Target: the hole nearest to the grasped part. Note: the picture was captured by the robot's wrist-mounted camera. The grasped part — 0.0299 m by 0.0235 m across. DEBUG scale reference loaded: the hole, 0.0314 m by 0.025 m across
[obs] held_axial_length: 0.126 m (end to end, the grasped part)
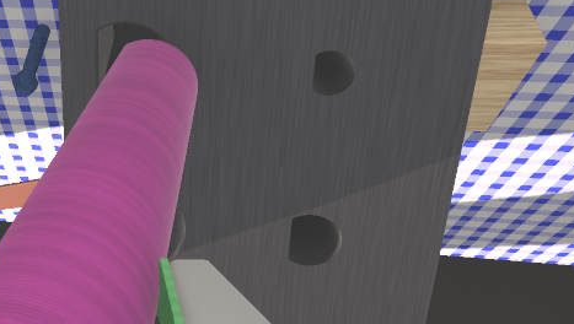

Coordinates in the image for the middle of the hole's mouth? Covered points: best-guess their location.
(125, 67)
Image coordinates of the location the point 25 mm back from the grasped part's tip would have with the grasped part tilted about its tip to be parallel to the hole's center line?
(148, 119)
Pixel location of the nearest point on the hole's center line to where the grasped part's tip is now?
(123, 81)
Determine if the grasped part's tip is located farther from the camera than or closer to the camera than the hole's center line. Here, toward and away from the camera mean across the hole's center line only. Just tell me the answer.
closer
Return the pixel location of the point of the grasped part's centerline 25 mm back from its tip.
(138, 113)
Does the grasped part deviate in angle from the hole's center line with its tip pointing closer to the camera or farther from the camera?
farther
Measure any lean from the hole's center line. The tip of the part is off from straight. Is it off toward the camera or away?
away
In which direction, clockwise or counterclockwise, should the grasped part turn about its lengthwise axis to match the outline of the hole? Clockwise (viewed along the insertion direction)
counterclockwise
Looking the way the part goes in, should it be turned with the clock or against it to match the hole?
Against it
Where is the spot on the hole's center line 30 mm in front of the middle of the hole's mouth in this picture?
(119, 107)
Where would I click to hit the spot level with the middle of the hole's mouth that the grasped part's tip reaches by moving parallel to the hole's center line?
(151, 68)
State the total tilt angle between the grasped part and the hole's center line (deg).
8
